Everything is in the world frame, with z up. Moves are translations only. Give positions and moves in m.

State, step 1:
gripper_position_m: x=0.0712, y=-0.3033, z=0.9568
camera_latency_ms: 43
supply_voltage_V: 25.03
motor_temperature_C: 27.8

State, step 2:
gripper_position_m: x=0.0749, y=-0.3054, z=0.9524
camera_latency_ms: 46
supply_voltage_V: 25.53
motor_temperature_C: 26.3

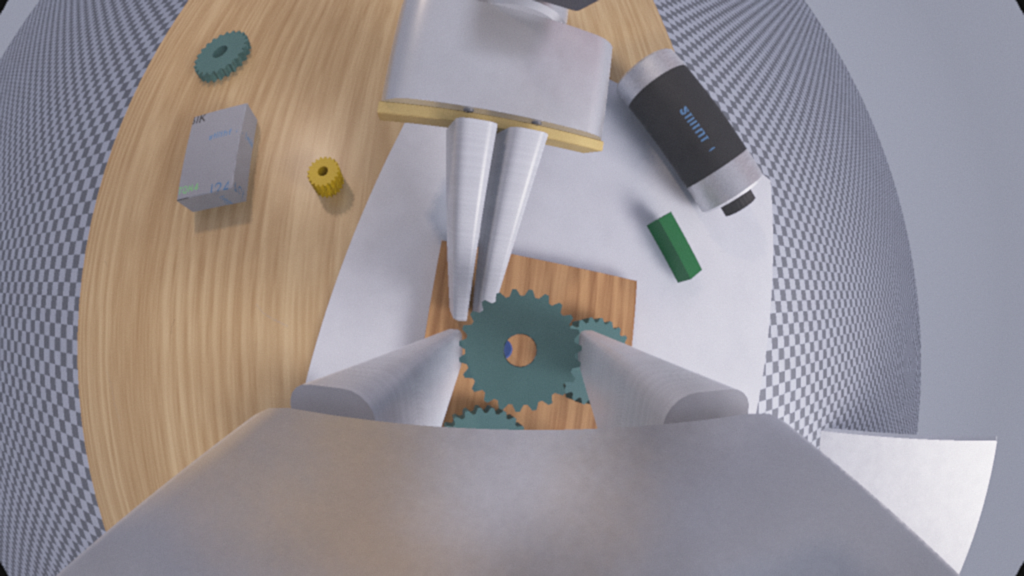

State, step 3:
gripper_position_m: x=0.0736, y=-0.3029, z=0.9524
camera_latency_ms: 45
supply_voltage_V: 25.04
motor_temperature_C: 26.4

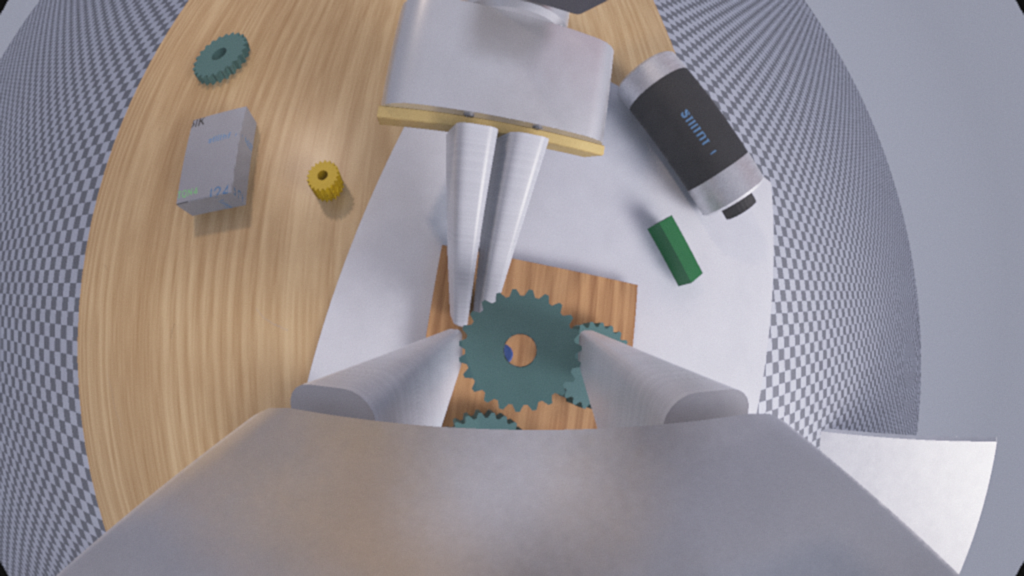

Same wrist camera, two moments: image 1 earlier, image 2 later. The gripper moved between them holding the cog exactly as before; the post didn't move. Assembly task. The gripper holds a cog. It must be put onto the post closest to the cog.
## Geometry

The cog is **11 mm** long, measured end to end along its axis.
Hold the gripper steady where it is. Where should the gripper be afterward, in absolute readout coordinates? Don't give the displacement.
x=0.0736, y=-0.3029, z=0.9524
